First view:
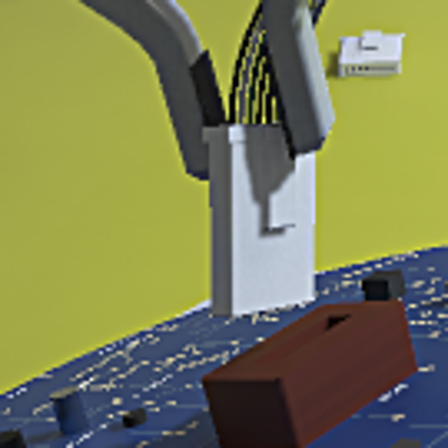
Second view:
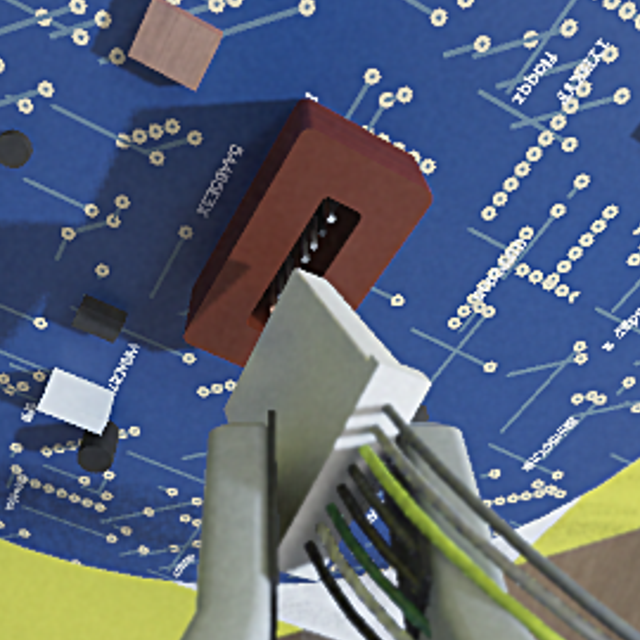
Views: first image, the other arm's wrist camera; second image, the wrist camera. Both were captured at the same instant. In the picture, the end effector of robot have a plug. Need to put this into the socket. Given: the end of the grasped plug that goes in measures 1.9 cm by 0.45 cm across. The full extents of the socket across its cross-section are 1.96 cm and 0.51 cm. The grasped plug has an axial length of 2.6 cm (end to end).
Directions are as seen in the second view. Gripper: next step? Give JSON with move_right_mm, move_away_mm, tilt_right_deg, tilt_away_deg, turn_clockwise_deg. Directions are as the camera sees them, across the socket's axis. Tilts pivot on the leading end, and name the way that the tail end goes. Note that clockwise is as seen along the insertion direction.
{"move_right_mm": 3.5, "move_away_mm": -5.5, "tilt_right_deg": -13, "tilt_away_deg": 9, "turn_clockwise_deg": 1}
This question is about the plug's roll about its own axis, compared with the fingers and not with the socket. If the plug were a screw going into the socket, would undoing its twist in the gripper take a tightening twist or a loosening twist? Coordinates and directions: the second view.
It would take a loosening twist of 26 degrees.
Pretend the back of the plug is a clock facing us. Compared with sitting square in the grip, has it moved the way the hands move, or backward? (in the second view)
It has moved the way the hands move, 26°.
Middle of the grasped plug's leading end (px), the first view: (263, 309)
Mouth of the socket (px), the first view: (302, 339)
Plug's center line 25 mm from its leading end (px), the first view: (263, 133)
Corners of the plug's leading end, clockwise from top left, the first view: (209, 316), (291, 301), (314, 302), (232, 319)
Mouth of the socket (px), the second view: (301, 272)
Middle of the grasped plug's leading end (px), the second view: (274, 346)
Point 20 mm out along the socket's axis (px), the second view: (309, 372)
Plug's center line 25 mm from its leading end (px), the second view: (342, 469)
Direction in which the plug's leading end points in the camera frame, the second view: [-0.21, -0.37, 0.91]
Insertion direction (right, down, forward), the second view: [0.01, -0.52, 0.85]
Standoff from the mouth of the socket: 7.3 mm
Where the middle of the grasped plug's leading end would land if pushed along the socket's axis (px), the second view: (274, 312)
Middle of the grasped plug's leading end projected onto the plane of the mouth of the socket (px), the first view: (275, 355)
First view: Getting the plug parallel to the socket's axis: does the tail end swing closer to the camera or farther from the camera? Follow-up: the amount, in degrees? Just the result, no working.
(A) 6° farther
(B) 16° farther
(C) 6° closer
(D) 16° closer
C
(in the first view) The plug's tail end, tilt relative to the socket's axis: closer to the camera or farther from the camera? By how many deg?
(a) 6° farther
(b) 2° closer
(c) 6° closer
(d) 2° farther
a
